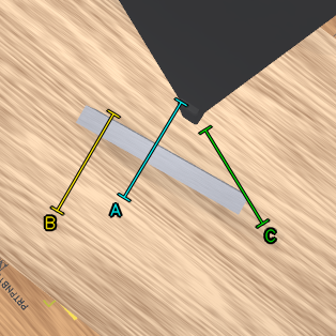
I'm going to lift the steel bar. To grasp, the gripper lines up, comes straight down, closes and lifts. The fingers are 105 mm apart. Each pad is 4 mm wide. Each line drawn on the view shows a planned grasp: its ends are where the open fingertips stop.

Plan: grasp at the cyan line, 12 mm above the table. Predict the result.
It's held firmly, and lifts cleanly.
